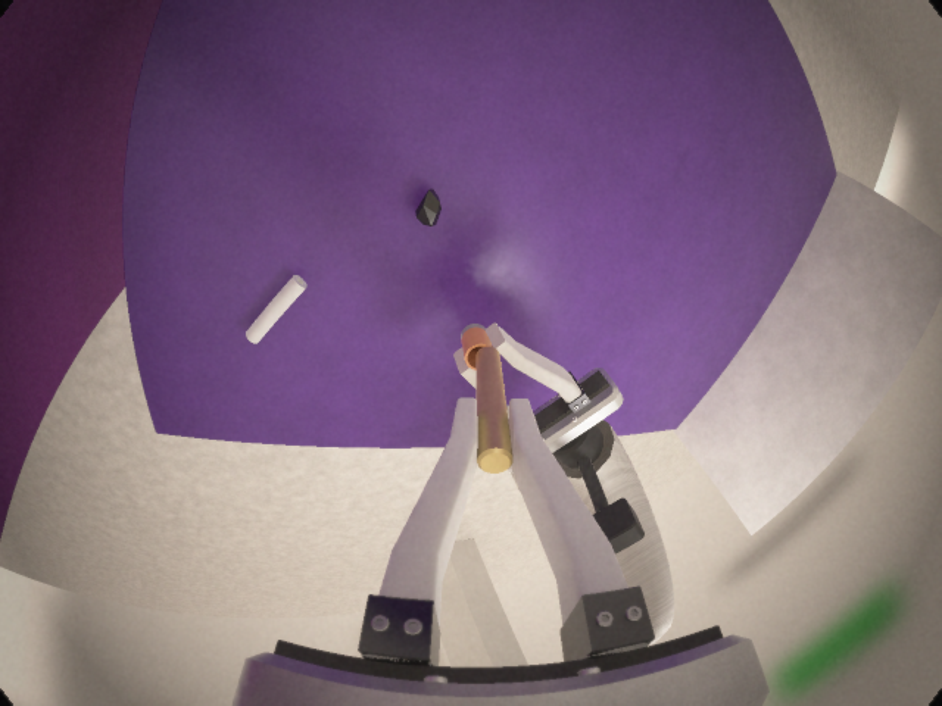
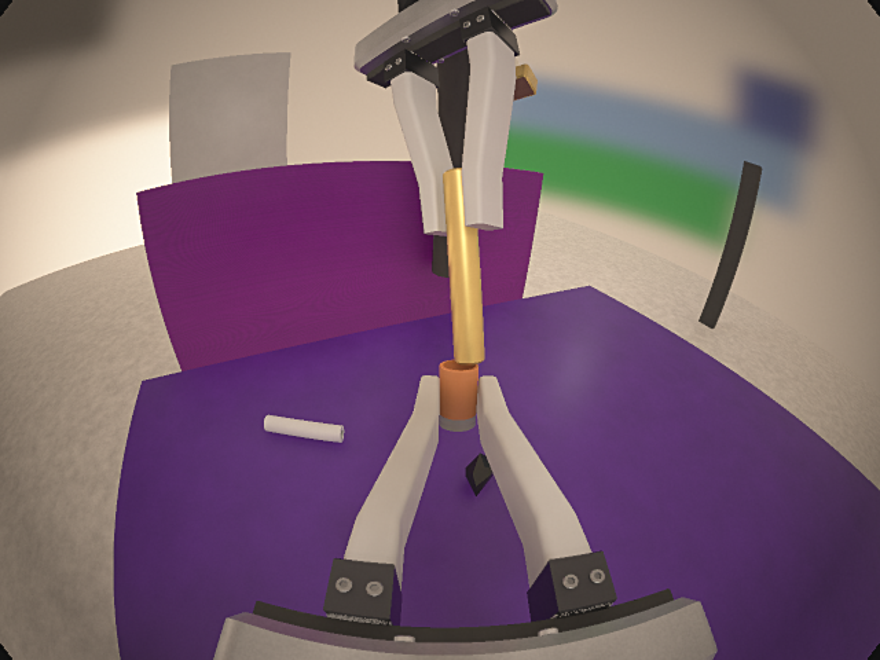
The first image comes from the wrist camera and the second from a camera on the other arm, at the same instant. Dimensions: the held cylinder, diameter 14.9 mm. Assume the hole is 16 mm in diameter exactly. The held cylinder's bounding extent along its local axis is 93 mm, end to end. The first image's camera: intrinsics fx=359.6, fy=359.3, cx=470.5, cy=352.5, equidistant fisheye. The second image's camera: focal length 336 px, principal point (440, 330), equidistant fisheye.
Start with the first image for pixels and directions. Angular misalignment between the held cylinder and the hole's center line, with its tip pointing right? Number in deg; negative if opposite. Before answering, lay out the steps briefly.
Tip at (487, 355)
50 mm back along its center line: (491, 402)
If it were straight, that would be at (501, 402)
The difference has a component of 10.2 px left
At about 1.99 px/mm, that's 10.2 / 1.99 = 5.1 mm
Its rear end leans asin(5.1 / 50) = 6° that way, so its tip points right
Final answer: +6
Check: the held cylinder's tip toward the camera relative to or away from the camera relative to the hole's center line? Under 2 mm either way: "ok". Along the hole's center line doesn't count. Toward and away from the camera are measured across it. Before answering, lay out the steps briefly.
The first image: tip at (487, 355), hole at (480, 357)
The second image: tip at (469, 362), hole at (459, 365)
Let g be the gap along the axis, d the offset away from the first image's camera, and s the offset to the right in the first image
s ≈ 5.1 mm
In the first image it looks 0.1 mm out along the axis: 0.49 g + 0.87 d - 0.02 s = 0.1
In the second image it looks 1.6 mm out along the axis: 0.95 g - 0.29 d - 0.1 s = 1.6
Solving: g = 2.0 mm, d = -0.9 mm
Final answer: ok
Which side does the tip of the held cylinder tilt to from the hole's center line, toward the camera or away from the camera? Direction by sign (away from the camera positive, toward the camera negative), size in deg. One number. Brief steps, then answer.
If it were straight, the held cylinder would be seen about 30° from end-on
It's seen about 28° from end-on
Its rear end leans 30 - 28 = 2° toward the camera, so its tip points away from the camera
Final answer: +2
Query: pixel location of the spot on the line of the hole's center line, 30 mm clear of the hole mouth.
(486, 383)
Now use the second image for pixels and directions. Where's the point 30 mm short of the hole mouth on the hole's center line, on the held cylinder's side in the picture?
(461, 304)
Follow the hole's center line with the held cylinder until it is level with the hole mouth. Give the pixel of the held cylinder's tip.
(469, 365)
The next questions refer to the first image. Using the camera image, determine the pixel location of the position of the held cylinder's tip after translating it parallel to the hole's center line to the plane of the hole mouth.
(487, 354)
